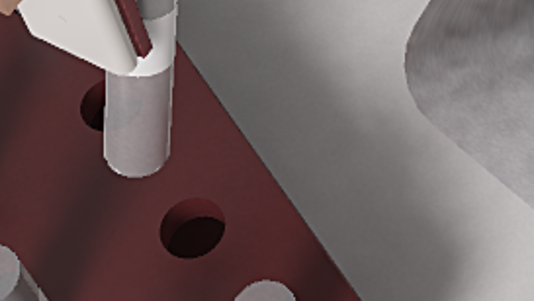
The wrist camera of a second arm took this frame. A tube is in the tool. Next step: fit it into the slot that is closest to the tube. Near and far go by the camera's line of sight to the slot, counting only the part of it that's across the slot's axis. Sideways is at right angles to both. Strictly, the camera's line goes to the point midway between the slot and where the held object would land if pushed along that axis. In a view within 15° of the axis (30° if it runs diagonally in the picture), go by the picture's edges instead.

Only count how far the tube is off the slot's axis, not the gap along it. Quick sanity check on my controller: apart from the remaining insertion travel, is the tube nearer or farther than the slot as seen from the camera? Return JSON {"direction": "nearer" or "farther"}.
{"direction": "farther"}
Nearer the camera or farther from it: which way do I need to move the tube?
Nearer the camera.
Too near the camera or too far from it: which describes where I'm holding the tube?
Too far from it.
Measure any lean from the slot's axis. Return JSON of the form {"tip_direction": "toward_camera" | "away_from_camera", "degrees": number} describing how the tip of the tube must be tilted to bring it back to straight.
{"tip_direction": "away_from_camera", "degrees": 12}
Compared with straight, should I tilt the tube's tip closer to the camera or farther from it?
Farther from the camera.
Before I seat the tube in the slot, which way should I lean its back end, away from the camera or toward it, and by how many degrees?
Toward the camera, by 12 degrees.
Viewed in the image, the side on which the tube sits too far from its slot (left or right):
Left
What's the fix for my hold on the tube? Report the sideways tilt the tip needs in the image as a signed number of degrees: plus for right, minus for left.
18°
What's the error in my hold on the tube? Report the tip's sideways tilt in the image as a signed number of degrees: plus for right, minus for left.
-18°
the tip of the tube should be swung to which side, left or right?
right
